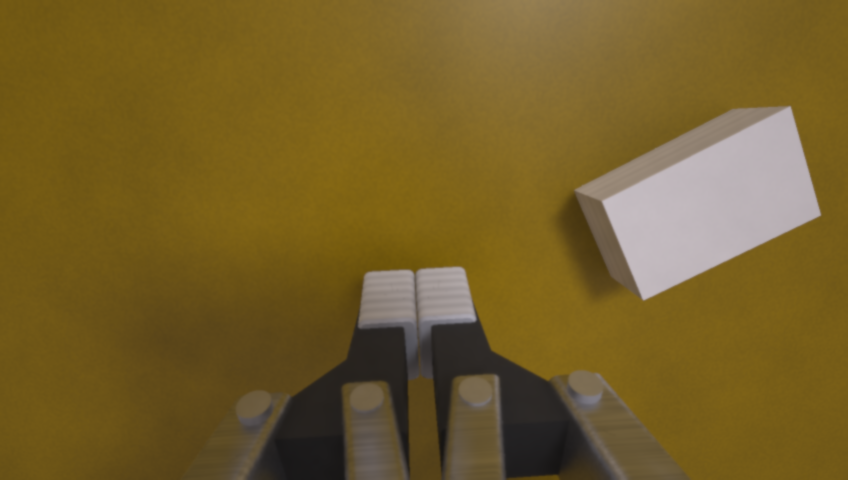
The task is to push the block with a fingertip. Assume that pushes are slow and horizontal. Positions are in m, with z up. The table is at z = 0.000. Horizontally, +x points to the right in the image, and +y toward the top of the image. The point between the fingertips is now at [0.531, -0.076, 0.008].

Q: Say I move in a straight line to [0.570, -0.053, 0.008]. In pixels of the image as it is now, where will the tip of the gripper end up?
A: [607, 191]

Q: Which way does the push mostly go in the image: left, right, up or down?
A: right

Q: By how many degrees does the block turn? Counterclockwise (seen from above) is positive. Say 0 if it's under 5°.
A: -24
